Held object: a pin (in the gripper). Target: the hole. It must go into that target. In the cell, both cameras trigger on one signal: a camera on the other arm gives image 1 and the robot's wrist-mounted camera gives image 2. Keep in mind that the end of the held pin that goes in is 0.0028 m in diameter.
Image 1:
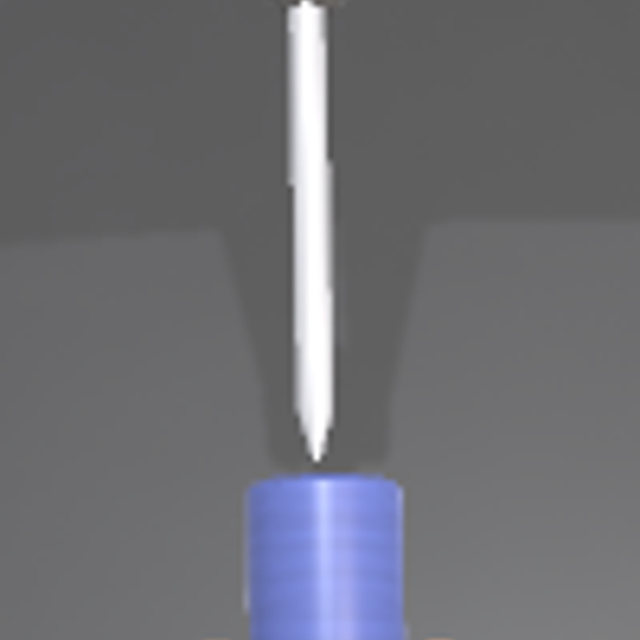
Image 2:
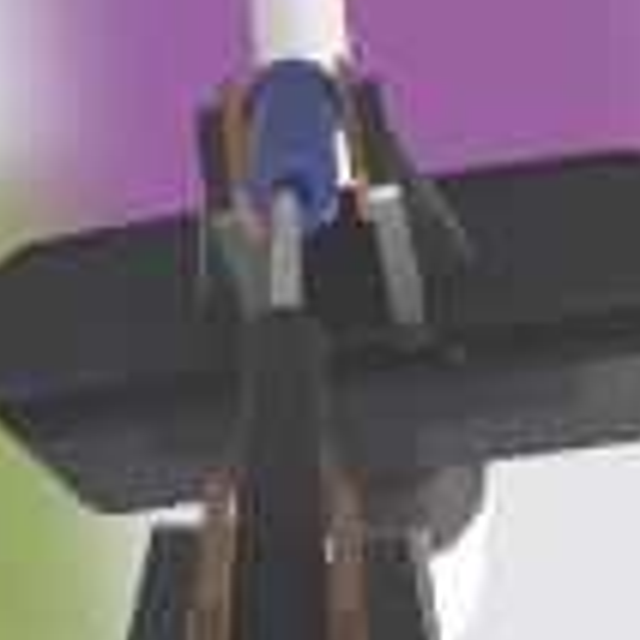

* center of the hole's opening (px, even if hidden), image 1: x=323, y=485
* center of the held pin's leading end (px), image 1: x=316, y=461
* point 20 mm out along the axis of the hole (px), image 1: x=317, y=232
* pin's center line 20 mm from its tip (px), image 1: x=311, y=213
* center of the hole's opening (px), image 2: x=292, y=193
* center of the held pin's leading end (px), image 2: x=286, y=188
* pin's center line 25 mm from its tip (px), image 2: x=284, y=275
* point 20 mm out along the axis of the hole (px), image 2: x=292, y=260
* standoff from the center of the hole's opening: 2.2 mm
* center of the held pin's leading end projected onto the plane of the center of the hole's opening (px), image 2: x=286, y=181
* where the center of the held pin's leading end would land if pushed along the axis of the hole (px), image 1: x=317, y=489

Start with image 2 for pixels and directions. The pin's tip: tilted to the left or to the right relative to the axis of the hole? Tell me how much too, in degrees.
0 degrees

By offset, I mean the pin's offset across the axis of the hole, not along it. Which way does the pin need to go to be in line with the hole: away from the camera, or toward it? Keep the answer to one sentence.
It needs to go away from the camera.

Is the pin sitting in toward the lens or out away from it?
in
